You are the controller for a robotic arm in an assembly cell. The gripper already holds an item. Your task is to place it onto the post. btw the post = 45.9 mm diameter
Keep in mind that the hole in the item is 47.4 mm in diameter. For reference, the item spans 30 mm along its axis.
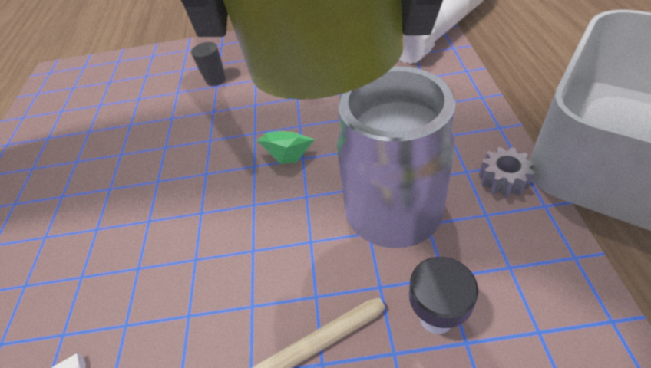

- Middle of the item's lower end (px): (325, 55)
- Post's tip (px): (395, 99)
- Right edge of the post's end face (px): (452, 94)
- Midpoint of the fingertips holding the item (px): (314, 15)
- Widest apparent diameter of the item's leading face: 156 px
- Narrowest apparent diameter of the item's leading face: 73 px
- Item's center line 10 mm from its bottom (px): (319, 26)
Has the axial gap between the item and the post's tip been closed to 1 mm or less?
No
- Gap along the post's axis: 27.4 mm
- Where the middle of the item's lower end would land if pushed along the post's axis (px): (333, 117)
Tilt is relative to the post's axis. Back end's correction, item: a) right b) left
a
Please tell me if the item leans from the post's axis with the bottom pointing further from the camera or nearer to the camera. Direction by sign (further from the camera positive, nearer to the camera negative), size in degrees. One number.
-4.9
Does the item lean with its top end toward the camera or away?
away
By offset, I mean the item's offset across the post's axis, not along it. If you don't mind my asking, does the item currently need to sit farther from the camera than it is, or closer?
farther
